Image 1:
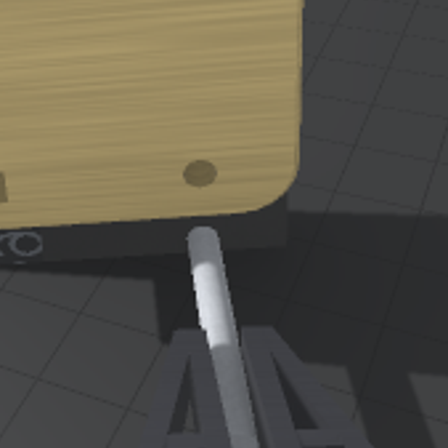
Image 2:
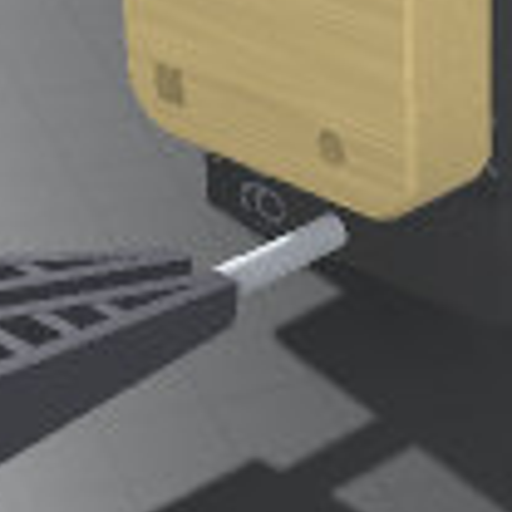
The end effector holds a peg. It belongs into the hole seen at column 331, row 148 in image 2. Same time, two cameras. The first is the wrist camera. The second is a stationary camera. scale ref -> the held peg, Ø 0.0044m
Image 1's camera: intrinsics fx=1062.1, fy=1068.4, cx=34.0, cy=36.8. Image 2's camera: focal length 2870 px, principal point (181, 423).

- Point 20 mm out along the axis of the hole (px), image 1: (218, 272)
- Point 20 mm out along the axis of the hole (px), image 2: (213, 204)
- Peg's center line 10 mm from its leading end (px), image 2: (277, 258)
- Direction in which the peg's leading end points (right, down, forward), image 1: [0.02, -0.49, 0.87]
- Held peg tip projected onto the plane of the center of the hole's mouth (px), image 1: (202, 237)
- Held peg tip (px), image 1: (202, 238)
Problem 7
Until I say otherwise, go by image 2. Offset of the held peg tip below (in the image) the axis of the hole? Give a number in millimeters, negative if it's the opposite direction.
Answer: 9.4
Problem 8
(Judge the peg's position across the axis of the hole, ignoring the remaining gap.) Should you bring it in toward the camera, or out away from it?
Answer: In toward the camera
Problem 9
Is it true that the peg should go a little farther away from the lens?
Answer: No
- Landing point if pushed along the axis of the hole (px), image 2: (334, 230)
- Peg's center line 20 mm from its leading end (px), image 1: (220, 340)
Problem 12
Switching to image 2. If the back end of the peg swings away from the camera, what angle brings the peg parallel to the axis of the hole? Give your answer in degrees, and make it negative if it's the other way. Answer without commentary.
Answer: 0.0
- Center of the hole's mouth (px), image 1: (200, 173)
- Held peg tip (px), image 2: (333, 230)
